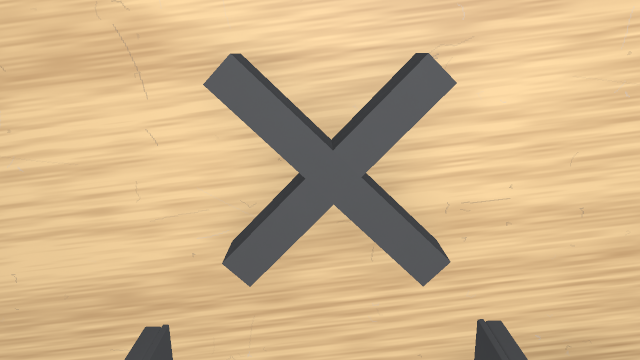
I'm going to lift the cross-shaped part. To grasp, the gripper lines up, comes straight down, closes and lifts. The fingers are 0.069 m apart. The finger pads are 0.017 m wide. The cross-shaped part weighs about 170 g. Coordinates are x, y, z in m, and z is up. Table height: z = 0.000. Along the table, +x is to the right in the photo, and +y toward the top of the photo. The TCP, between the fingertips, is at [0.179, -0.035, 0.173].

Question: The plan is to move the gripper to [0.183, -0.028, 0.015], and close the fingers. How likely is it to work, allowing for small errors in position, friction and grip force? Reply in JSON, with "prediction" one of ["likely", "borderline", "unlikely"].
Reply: {"prediction": "likely"}

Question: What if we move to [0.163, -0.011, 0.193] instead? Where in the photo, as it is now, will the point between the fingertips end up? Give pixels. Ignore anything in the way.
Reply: [236, 303]

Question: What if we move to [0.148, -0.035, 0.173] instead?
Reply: [187, 354]
